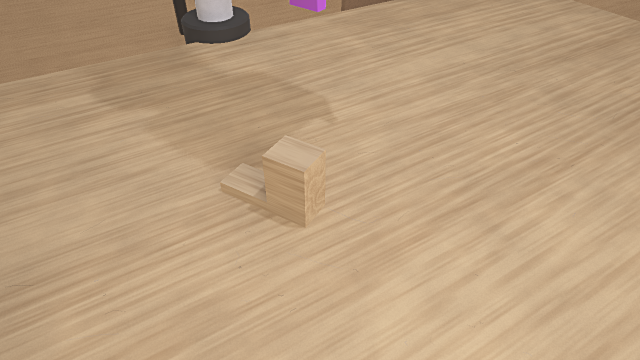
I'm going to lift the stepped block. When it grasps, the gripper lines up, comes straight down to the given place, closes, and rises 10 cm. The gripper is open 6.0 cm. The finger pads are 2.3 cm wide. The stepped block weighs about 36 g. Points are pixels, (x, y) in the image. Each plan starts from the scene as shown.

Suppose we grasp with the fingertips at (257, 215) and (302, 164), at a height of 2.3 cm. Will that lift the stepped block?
Yes.

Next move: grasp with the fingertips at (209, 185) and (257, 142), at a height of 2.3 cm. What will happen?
A finger catches its edge, and pushes it aside.

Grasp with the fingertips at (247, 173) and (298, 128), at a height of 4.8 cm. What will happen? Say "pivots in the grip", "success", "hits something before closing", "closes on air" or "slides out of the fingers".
success

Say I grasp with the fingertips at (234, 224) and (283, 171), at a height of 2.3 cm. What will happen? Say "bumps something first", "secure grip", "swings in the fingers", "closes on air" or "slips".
bumps something first

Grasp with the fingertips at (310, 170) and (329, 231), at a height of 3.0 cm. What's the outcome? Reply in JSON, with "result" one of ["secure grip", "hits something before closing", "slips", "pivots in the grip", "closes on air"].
{"result": "hits something before closing"}

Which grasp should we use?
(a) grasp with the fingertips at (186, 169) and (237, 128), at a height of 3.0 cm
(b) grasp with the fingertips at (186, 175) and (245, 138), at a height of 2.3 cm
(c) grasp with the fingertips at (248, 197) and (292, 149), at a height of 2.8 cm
(c)

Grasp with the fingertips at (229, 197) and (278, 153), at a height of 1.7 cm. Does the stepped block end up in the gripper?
No

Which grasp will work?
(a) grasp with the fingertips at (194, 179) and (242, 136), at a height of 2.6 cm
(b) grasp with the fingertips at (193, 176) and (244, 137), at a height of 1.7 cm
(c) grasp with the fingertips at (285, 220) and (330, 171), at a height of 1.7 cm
(c)
